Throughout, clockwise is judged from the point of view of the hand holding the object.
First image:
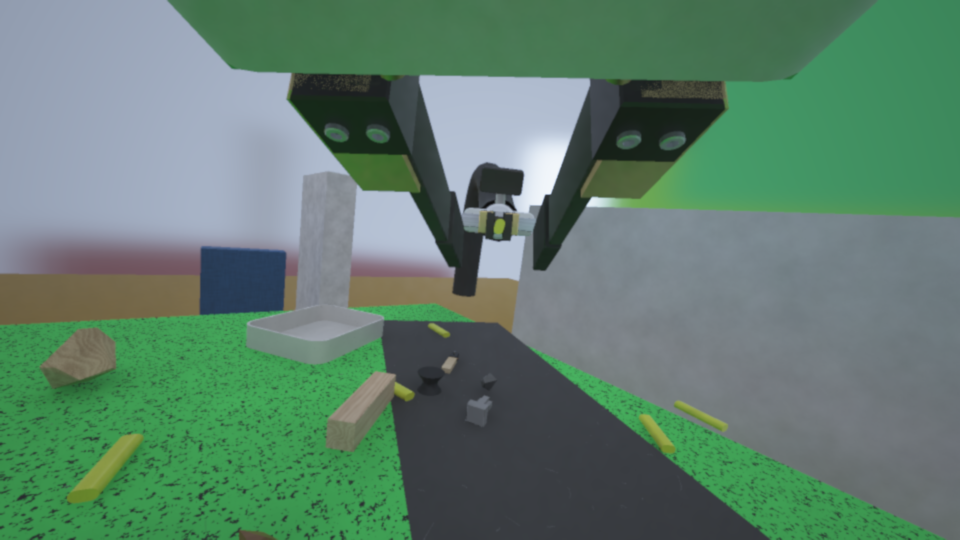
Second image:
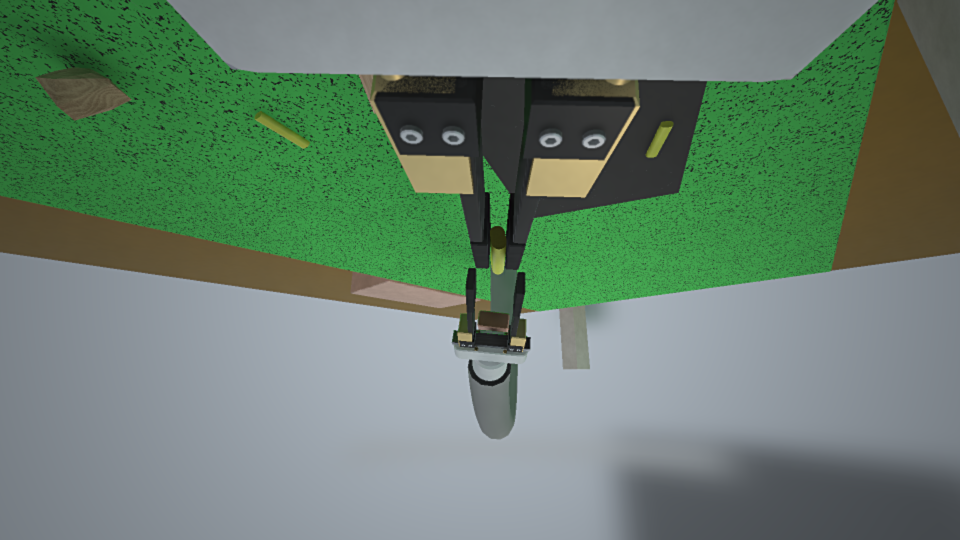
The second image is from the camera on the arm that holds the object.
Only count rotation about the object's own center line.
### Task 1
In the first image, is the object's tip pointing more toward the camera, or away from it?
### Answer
Toward
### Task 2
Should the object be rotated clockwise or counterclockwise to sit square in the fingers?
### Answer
Clockwise
